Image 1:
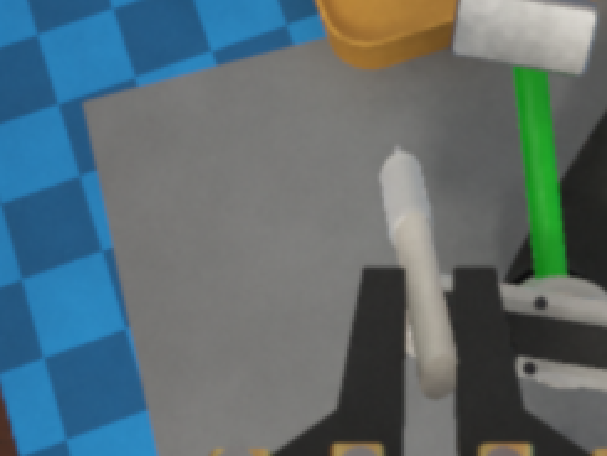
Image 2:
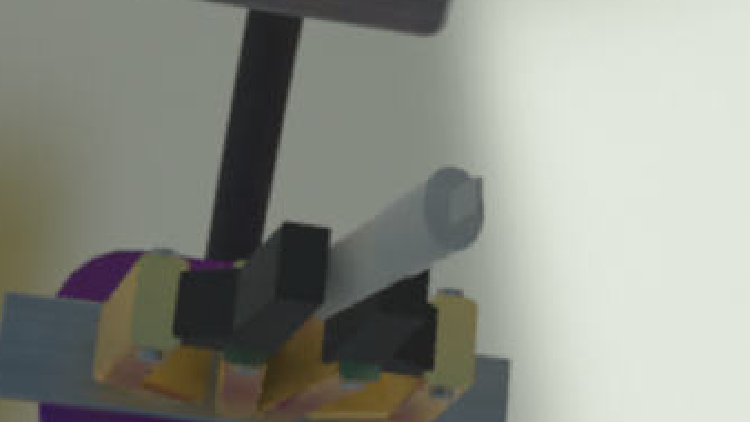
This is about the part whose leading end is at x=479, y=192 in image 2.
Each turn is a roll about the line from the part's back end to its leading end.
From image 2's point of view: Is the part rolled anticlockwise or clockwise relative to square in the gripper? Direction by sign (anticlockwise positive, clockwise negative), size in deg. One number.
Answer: 7

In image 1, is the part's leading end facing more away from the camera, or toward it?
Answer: Away

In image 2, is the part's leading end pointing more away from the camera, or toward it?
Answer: Toward
